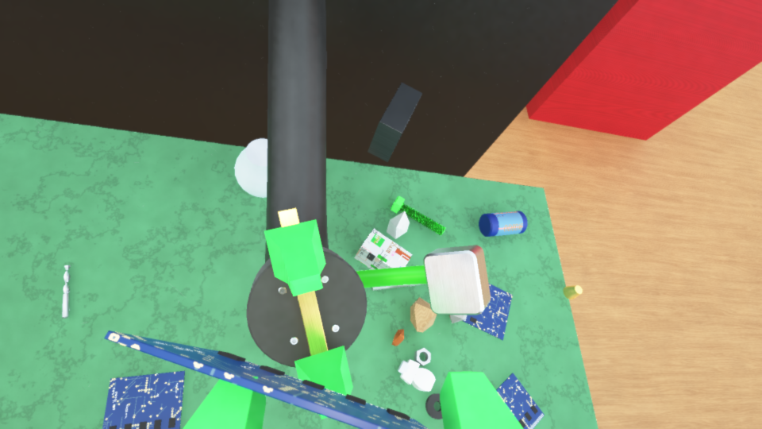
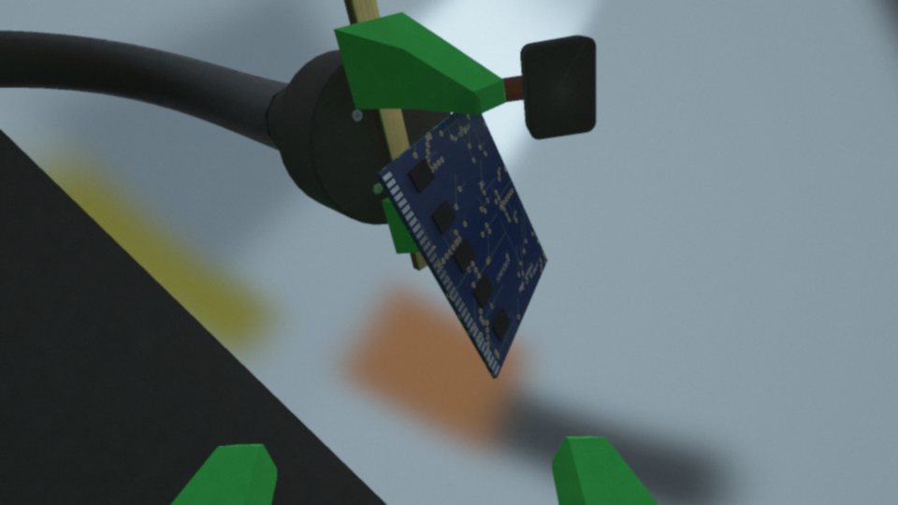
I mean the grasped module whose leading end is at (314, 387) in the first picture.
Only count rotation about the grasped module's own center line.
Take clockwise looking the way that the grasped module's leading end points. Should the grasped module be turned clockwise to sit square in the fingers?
no
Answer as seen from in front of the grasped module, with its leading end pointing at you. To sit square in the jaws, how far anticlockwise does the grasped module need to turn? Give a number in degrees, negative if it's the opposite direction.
-18.7
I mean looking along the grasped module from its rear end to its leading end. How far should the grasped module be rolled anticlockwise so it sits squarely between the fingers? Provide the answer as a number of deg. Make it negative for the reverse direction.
18.7
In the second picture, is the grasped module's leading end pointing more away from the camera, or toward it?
toward
